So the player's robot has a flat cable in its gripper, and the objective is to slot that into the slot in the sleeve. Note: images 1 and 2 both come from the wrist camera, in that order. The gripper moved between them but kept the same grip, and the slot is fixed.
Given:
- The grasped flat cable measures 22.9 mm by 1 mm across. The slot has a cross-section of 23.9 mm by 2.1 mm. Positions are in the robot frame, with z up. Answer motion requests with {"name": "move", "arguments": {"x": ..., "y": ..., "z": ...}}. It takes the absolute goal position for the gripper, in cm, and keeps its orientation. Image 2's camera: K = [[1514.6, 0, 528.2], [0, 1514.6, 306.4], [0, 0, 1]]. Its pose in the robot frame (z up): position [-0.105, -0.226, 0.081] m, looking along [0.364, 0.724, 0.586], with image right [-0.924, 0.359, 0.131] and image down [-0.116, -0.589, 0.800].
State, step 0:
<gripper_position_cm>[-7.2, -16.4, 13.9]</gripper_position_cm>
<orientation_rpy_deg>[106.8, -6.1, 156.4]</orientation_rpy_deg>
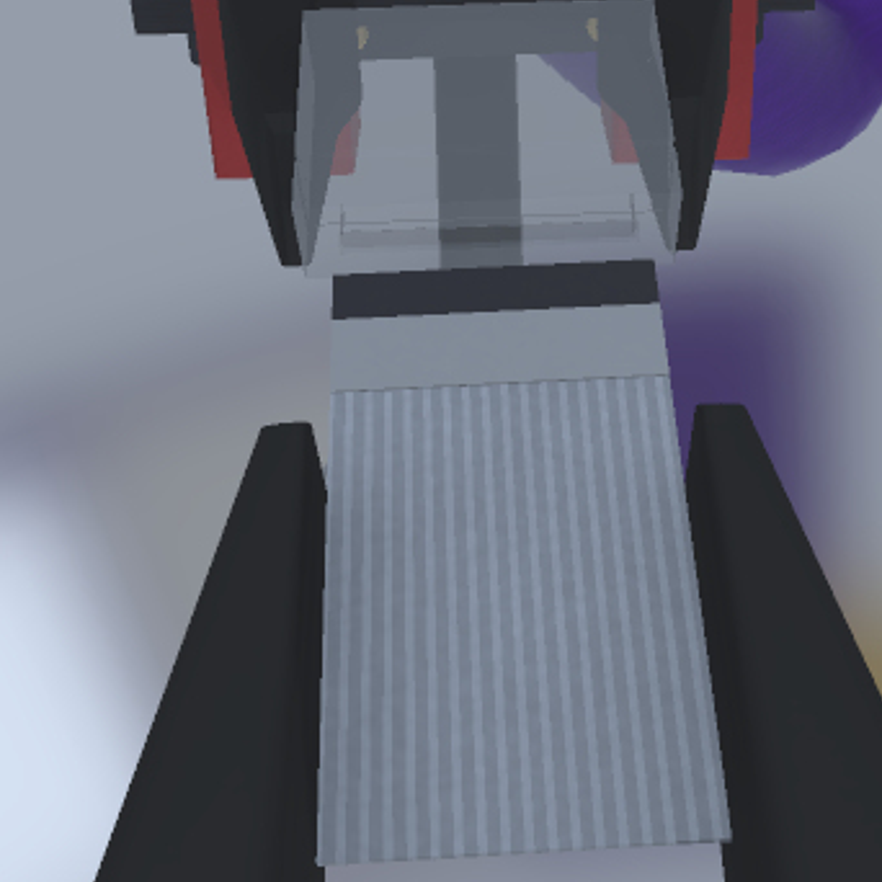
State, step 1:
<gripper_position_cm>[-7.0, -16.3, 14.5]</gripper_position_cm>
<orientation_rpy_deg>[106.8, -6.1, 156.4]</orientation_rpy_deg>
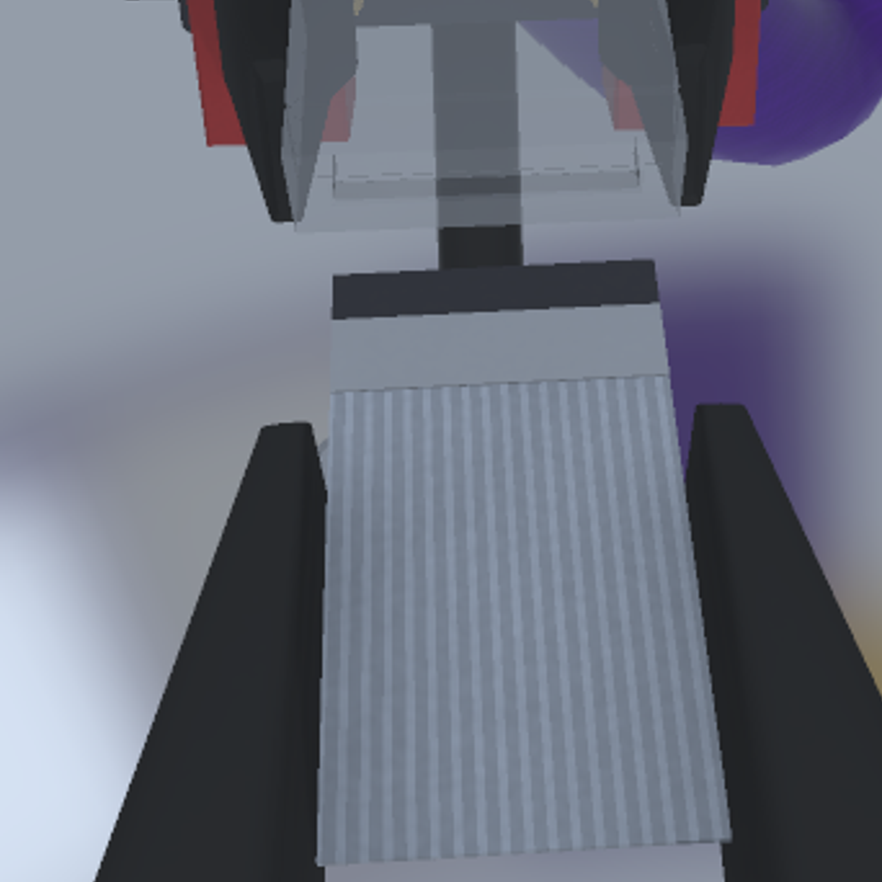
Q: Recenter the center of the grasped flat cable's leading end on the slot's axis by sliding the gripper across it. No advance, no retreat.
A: {"name": "move", "arguments": {"x": -6.9, "y": -16.2, "z": 14.9}}
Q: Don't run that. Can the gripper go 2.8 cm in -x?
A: {"name": "move", "arguments": {"x": -9.8, "y": -16.3, "z": 14.5}}
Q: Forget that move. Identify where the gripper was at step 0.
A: [-7.2, -16.4, 13.9]
